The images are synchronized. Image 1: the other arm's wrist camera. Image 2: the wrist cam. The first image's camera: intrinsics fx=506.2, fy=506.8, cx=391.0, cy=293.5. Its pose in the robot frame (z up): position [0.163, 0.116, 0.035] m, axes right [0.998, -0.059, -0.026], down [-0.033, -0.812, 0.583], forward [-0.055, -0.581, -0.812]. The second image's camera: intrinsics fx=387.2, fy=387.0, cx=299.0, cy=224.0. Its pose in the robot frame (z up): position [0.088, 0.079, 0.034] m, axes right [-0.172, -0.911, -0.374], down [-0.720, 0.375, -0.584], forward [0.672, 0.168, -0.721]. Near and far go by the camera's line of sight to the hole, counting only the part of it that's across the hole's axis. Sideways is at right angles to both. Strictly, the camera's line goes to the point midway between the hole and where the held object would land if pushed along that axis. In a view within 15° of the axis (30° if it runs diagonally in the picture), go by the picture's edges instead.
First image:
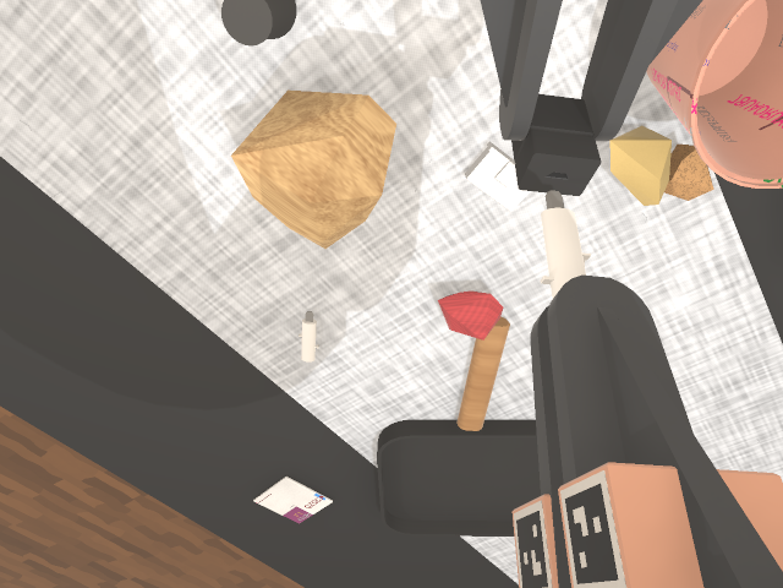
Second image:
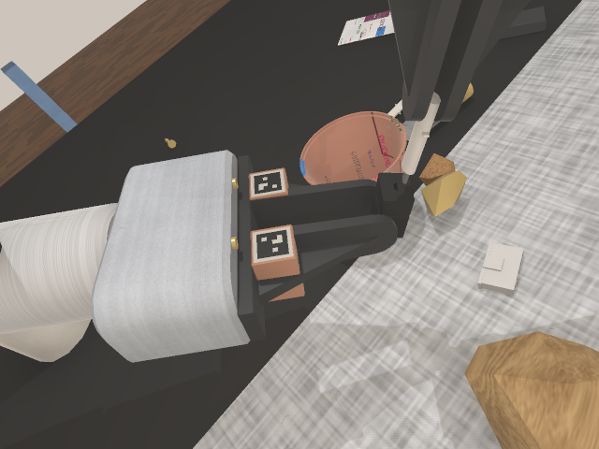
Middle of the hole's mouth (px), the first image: (558, 175)
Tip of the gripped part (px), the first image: (554, 191)
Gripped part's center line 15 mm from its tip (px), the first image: (562, 241)
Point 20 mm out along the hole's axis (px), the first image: (571, 239)
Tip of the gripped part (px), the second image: (403, 181)
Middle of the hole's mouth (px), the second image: (396, 186)
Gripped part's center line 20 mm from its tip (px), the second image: (417, 140)
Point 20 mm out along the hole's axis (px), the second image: (406, 146)
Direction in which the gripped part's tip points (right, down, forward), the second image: [-0.06, 0.66, 0.75]
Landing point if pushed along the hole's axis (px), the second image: (401, 187)
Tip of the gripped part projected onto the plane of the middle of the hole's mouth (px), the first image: (552, 181)
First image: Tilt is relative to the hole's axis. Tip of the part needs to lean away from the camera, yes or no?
Yes
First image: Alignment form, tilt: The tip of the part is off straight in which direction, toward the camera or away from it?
The tip is off straight by 3° toward the camera.
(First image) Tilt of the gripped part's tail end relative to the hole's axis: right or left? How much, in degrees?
1° left
